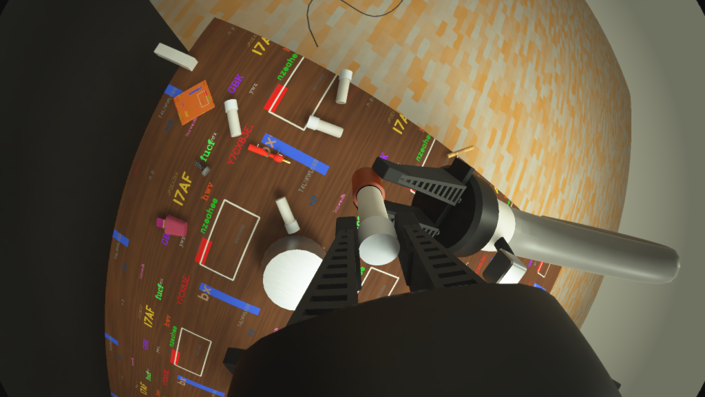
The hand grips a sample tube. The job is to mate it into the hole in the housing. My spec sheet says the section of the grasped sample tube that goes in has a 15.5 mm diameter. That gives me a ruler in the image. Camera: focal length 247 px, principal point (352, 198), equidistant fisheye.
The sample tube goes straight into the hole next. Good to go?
Yes. It's lined up and straight, so slide it straight in.
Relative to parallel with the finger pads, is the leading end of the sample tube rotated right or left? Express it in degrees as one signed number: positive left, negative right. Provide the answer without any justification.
0
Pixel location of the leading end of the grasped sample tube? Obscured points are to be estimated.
(369, 196)
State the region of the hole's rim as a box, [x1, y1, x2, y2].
[356, 184, 382, 208]
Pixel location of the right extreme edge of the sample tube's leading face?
(380, 194)
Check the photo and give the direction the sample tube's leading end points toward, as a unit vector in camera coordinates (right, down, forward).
[-0.03, -0.47, 0.88]
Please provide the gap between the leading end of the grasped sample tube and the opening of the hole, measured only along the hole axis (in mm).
0.1
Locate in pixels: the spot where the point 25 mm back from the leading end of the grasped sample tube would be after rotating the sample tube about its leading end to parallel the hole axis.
(373, 218)
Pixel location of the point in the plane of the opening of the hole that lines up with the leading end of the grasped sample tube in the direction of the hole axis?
(369, 196)
